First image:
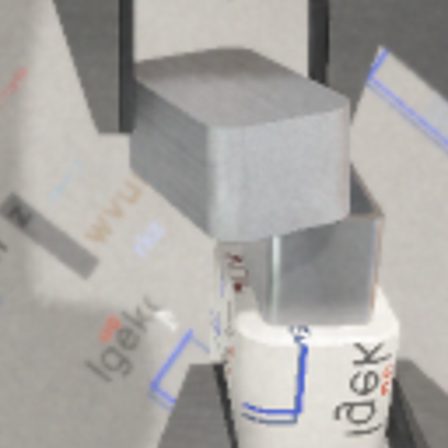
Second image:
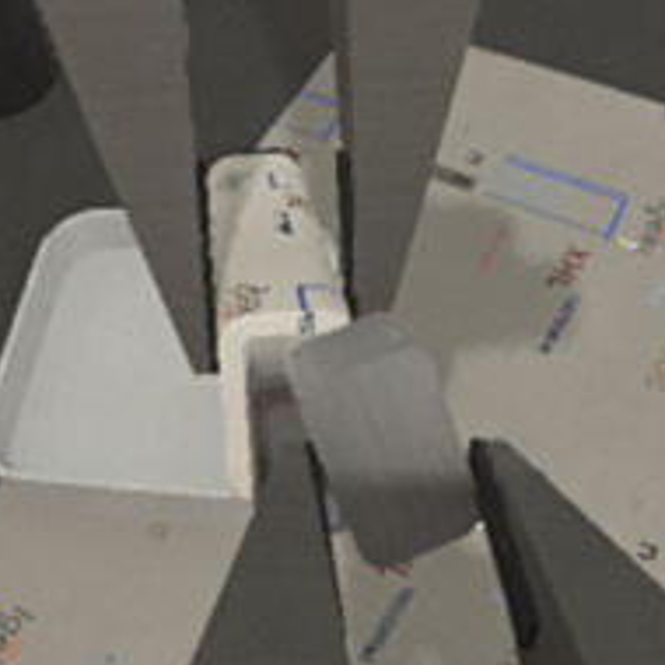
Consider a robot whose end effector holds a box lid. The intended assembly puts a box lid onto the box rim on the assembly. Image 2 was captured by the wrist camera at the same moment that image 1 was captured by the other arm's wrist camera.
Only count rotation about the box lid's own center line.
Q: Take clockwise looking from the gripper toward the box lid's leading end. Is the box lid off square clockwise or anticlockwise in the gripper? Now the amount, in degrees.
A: 22.9 degrees anticlockwise

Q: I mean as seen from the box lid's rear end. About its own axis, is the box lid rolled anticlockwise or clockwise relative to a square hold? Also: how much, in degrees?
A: 22.9 degrees anticlockwise

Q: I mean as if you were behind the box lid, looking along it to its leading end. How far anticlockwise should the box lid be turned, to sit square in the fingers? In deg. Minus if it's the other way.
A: -22.9

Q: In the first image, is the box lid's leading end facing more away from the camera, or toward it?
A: Away

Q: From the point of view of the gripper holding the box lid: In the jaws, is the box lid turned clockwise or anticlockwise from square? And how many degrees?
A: 22.9 degrees anticlockwise
